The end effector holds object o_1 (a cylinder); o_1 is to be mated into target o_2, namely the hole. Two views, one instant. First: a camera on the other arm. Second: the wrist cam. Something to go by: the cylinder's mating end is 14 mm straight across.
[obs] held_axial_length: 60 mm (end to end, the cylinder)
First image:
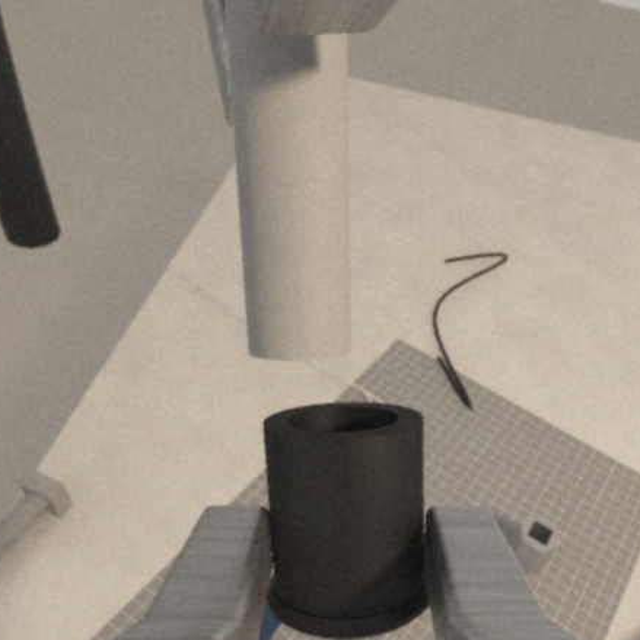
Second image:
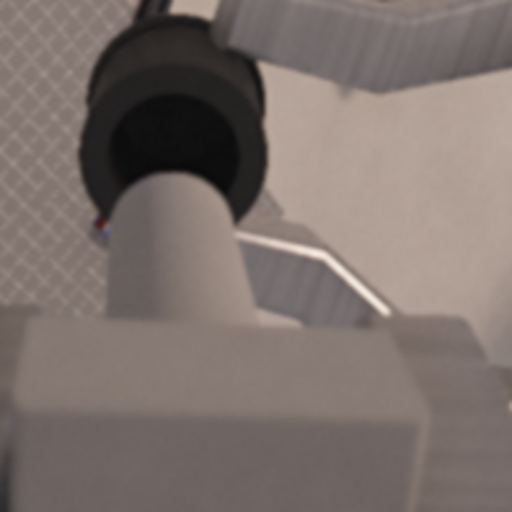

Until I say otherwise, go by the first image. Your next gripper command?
Swing the cylinder's back end 3° to the far side, pivoting on its tip. Move the cylinder 5.6 mm right and 1.2 mm to the far side. Then slide it straight in.
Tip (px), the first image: [300, 351]
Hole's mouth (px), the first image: [343, 418]
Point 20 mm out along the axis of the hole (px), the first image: [338, 275]
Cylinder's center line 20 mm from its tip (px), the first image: [294, 195]
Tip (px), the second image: [171, 232]
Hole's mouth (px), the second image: [173, 158]
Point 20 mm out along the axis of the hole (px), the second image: [170, 214]
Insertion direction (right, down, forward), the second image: [-0.02, -0.31, 0.95]
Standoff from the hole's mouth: 10.1 mm
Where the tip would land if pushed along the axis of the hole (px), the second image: [172, 203]
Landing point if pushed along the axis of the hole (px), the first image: [304, 422]
